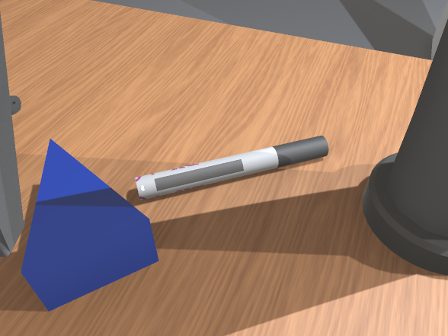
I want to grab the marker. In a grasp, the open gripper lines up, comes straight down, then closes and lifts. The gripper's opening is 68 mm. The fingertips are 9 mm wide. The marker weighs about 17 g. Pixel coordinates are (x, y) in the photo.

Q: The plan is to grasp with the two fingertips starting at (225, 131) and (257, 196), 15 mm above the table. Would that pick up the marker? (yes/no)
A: no
